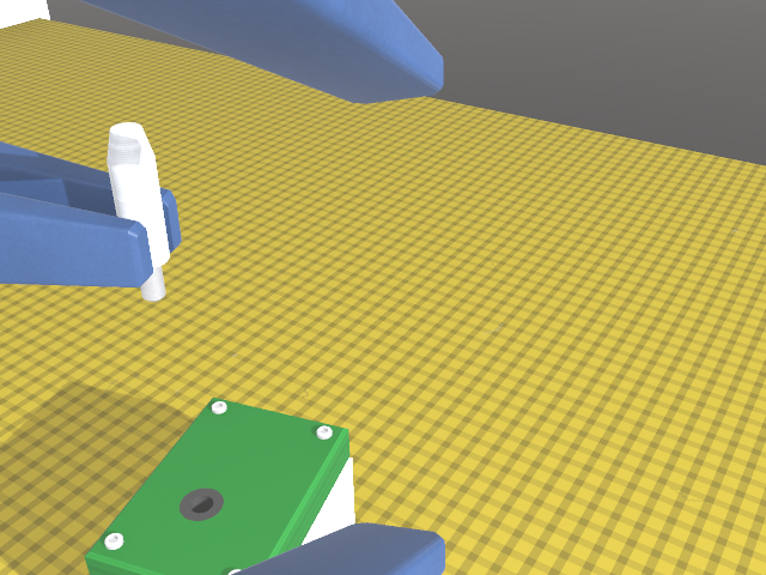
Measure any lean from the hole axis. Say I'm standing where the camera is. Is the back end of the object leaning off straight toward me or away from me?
Toward
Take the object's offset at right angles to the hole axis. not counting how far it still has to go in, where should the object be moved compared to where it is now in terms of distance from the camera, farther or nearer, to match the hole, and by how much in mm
nearer, 9.7 mm
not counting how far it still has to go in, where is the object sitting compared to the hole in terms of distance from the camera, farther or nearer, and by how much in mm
farther, 9.7 mm
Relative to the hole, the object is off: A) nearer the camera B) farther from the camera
B
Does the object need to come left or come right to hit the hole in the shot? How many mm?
Right, 2.1 mm
